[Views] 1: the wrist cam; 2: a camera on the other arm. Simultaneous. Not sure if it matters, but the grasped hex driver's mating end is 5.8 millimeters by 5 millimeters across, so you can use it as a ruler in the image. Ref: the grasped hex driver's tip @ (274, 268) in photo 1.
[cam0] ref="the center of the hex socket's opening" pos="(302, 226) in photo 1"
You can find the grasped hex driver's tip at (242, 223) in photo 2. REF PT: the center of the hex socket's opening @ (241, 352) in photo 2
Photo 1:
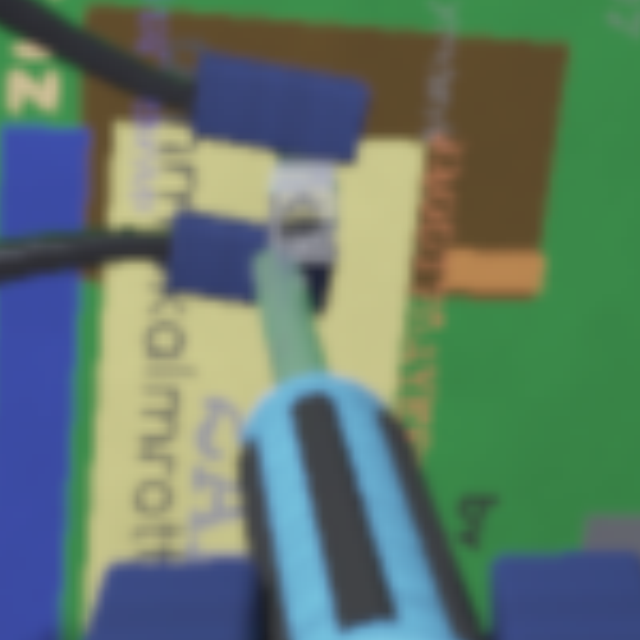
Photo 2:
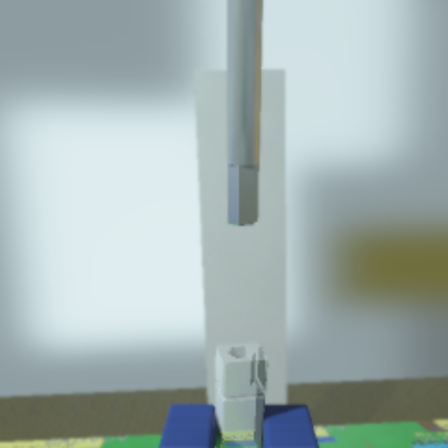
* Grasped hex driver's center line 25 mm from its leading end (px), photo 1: (288, 325)
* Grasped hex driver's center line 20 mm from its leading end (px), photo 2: (243, 99)
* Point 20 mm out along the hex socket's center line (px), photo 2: (245, 258)
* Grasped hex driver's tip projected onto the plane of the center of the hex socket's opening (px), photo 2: (238, 358)
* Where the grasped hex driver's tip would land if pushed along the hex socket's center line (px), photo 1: (282, 217)

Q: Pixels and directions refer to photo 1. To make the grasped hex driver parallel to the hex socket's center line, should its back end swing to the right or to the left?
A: Left

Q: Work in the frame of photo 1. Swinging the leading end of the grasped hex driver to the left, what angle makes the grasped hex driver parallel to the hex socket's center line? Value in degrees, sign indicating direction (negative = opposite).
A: -6

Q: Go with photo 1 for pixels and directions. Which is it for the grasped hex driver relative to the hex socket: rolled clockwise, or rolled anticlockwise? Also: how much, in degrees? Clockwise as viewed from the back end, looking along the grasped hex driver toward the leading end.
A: Can't tell exactly from this view: somewhere between 21 degrees clockwise and 13 degrees anticlockwise. A closer look or another angle would help.

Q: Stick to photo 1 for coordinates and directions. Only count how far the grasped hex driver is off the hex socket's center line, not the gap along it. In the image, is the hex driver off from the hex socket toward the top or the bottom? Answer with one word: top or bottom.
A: top

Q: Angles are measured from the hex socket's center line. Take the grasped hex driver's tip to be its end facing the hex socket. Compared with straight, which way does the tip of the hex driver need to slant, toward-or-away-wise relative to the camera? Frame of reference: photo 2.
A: Away from the camera

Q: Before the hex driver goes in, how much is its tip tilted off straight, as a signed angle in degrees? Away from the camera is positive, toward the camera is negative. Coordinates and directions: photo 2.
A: -6°
